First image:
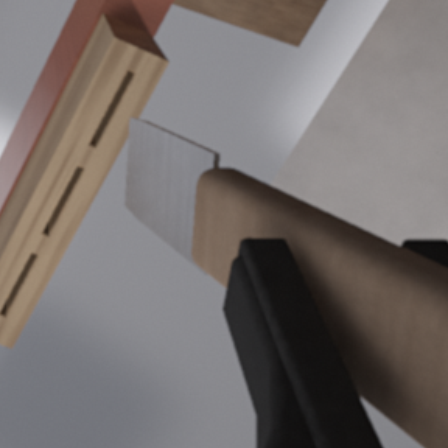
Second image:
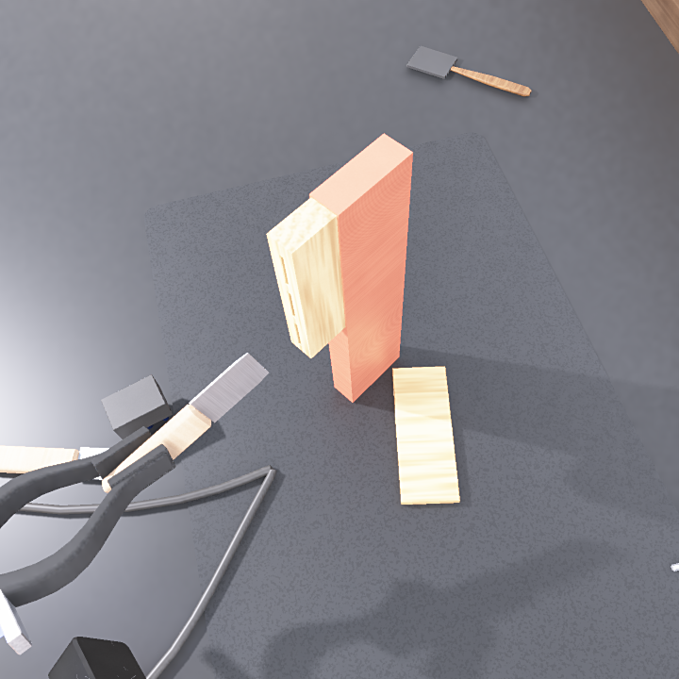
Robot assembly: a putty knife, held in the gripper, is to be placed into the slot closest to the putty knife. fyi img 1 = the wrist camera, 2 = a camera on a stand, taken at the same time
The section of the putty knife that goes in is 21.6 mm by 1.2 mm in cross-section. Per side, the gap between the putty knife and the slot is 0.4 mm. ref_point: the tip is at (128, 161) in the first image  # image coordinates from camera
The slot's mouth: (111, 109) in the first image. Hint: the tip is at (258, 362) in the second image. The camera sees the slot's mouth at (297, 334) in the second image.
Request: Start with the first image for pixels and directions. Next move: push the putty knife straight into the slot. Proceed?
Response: Not yet. Swing the putty knife's rear end 16° left and 6° to the far side, pivoting on its tip. Twist it 21° clockwise, as seen from its rear end. Move the putty knife 3 mm to the near side. Then push it straight in.
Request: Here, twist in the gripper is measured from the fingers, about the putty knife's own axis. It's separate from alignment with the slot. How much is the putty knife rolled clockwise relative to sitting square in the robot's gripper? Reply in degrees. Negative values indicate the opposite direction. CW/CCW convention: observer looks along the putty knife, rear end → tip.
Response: +2
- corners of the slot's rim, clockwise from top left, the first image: (128, 70), (135, 73), (96, 146), (89, 143)
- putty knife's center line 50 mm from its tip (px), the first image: (246, 235)
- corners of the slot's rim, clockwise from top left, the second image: (294, 322), (296, 325), (301, 345), (298, 343)
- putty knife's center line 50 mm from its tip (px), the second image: (186, 427)
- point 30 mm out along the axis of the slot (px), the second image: (256, 371)
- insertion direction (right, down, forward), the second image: [0.69, -0.65, 0.32]
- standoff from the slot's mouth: 26 mm
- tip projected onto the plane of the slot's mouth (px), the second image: (294, 330)
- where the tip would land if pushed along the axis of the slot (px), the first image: (114, 119)
